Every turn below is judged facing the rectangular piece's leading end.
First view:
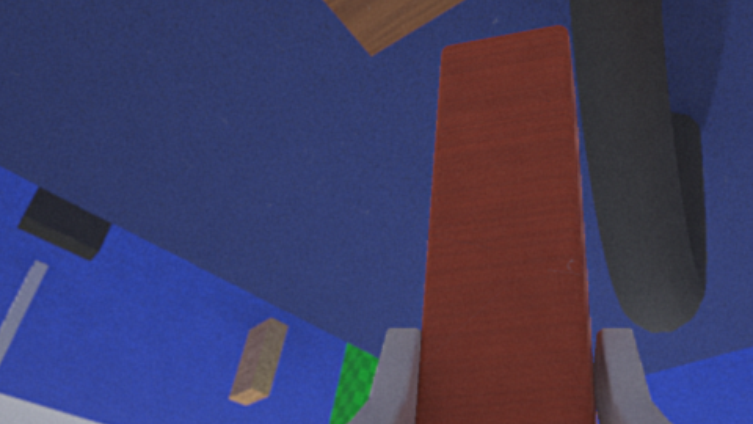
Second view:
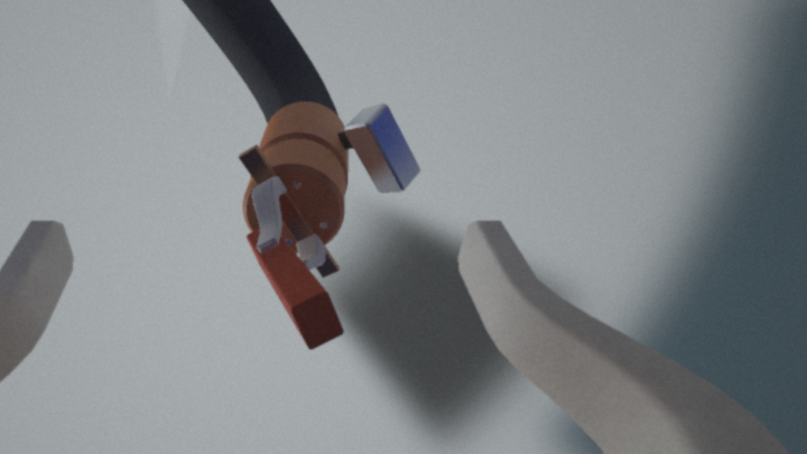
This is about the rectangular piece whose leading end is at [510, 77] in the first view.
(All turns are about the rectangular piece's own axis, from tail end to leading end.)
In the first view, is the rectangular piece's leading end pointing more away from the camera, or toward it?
Away

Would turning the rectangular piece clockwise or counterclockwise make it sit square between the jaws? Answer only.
Counterclockwise

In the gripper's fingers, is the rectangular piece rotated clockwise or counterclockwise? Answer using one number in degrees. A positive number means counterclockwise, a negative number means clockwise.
-11
